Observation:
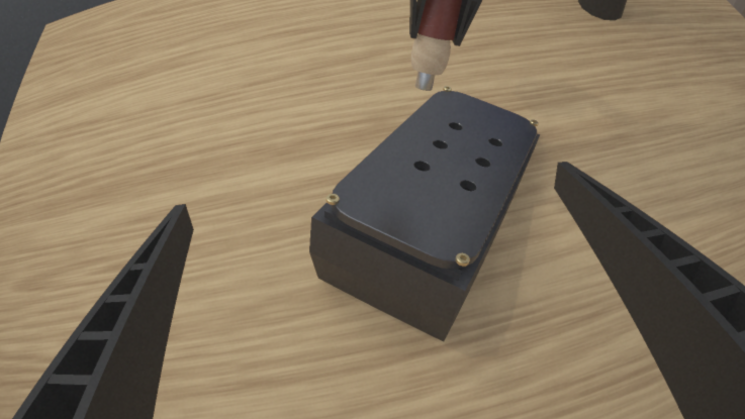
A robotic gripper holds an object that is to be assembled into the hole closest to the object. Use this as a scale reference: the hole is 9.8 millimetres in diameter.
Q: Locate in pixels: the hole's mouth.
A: (422, 165)
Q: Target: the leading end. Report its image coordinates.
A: (423, 88)
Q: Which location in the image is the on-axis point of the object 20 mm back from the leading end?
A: (430, 52)
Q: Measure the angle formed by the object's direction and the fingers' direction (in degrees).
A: 11
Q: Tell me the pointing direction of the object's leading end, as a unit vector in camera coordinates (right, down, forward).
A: [-0.16, 0.86, 0.48]
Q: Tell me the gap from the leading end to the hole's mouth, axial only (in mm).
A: 47.0
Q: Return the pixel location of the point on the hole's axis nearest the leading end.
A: (439, 95)
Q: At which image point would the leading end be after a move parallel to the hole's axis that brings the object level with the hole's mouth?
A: (408, 158)
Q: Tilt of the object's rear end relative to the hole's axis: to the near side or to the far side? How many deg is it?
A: 11° to the far side
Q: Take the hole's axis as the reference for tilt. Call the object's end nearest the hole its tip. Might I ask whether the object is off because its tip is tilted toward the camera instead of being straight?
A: Yes
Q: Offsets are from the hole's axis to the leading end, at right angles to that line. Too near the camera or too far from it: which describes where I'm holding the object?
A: Too far from it.
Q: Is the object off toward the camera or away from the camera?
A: away from the camera
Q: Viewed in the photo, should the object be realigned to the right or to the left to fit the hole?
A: Right
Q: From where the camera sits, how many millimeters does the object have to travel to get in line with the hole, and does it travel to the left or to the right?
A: 9.0 mm, to the right
